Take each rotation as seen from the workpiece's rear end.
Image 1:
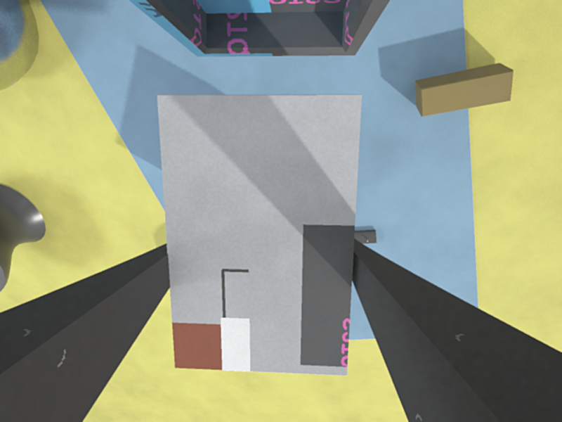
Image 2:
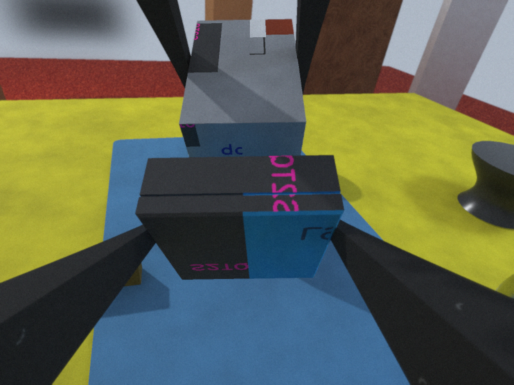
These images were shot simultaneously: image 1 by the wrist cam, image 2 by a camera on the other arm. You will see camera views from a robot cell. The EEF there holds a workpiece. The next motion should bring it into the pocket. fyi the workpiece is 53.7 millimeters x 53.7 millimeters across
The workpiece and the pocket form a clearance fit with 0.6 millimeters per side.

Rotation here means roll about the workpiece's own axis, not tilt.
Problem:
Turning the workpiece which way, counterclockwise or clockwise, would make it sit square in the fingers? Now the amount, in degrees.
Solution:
2.7° clockwise

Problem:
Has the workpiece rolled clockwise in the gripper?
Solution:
No
